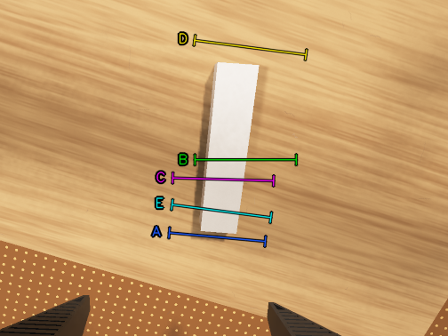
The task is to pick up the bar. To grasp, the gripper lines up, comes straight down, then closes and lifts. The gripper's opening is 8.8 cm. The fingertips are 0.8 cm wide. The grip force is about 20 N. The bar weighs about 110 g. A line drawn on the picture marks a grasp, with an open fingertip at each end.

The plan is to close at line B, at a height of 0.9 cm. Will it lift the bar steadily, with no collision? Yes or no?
Yes
